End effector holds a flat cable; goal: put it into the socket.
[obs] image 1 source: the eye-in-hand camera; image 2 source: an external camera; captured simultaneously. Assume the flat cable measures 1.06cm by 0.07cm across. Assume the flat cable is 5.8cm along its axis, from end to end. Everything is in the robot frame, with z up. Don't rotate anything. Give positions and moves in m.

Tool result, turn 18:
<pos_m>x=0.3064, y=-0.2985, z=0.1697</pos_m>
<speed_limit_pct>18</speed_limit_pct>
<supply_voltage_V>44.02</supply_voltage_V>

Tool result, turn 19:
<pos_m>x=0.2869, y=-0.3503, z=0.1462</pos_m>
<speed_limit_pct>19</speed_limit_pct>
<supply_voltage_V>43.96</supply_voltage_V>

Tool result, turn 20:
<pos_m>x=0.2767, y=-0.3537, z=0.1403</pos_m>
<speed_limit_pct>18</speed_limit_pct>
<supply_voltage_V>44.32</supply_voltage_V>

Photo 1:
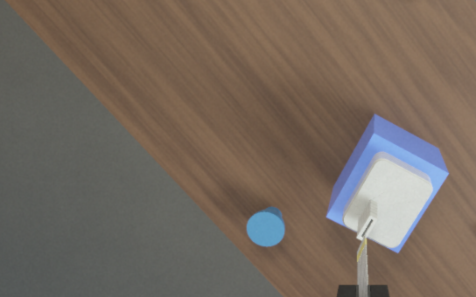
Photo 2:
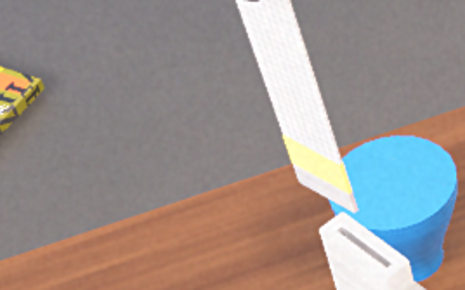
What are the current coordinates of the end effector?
x=0.2767, y=-0.3537, z=0.1403

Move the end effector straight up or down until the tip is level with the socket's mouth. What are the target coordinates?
x=0.2767, y=-0.3537, z=0.1339

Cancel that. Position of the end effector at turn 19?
x=0.2869, y=-0.3503, z=0.1462

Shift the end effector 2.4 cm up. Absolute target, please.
x=0.2767, y=-0.3537, z=0.1643
